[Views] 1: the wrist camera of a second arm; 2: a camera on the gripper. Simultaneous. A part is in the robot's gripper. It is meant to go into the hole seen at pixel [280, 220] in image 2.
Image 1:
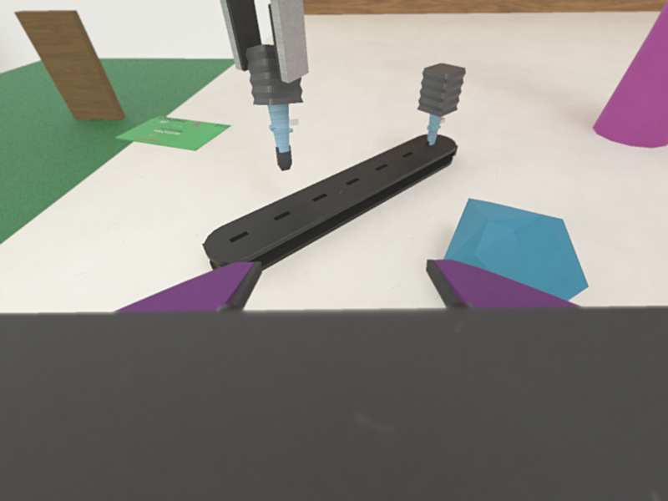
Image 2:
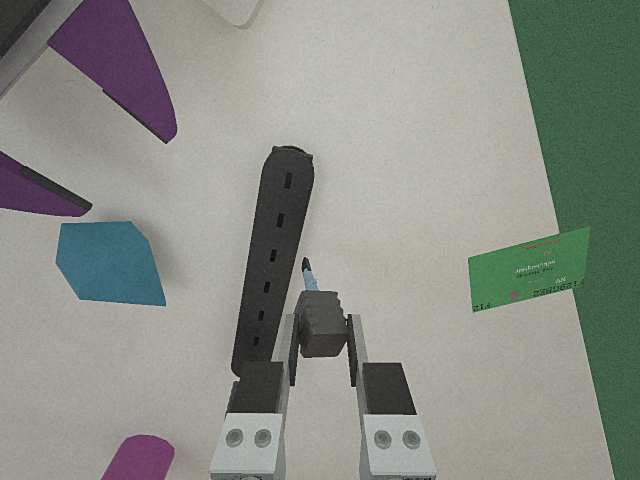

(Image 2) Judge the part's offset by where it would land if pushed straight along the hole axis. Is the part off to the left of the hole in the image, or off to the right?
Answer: It's off to the right.
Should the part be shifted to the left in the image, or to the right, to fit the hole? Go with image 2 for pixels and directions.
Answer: It should be shifted to the left.
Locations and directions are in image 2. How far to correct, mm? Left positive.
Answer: 17.1 mm
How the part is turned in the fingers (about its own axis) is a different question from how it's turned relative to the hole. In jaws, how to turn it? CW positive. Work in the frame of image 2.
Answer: -17°
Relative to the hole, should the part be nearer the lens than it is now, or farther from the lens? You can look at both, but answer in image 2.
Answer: Nearer
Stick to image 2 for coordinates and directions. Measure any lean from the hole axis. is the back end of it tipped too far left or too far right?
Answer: right
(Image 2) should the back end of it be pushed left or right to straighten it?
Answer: left
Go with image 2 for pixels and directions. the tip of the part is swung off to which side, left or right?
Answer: left
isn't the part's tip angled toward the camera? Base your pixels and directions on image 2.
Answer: yes
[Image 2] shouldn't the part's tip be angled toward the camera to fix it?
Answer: no
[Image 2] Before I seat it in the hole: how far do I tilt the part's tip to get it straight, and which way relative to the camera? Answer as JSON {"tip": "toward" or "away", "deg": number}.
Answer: {"tip": "away", "deg": 11}
